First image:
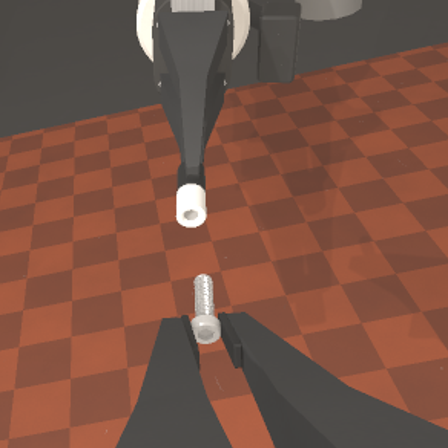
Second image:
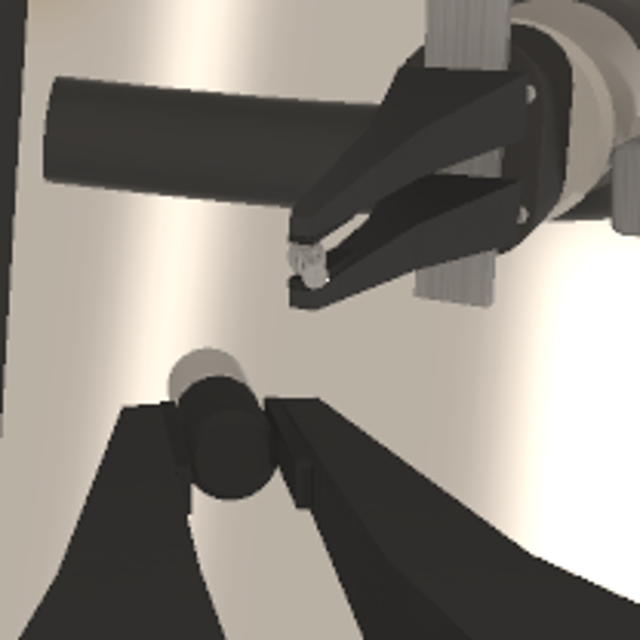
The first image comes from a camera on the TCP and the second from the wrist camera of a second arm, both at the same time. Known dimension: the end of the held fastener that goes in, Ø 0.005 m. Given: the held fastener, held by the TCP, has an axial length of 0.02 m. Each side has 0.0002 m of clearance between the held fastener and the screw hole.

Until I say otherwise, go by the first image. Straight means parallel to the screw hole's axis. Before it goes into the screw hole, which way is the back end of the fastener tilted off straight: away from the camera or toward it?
The back end is tilted 6° toward the camera.
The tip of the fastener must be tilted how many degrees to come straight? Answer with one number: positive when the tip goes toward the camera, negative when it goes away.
+6°
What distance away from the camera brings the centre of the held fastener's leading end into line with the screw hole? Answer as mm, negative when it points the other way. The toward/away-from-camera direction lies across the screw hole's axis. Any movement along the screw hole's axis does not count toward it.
26
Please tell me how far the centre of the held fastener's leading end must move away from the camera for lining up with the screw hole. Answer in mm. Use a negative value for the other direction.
26
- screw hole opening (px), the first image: (191, 217)
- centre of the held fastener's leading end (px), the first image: (203, 280)
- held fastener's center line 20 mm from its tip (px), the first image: (205, 333)
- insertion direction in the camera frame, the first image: [0.06, -0.71, 0.70]
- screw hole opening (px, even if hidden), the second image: (206, 385)
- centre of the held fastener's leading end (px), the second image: (315, 276)
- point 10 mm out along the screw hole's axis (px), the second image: (200, 366)
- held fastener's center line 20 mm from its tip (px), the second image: (306, 255)
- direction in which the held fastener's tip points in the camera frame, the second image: [-0.08, 0.20, -0.98]
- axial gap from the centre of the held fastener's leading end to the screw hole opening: 57 mm
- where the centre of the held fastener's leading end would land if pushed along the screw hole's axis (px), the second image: (391, 355)
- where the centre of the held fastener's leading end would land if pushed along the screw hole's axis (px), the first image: (201, 159)
